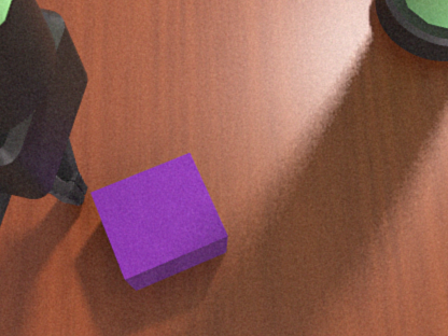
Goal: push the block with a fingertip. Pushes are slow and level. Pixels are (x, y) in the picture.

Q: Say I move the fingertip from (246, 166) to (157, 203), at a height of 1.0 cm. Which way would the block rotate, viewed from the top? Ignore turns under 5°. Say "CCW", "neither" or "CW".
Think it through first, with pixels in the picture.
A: In the picture, it goes mostly left.
The center of mass is at (162, 224). Projected to the push's height, it's at (163, 228).
The push's line passes above the center of mass.
Pushing left, above the center of mass, turns it counterclockwise.
Answer: CCW
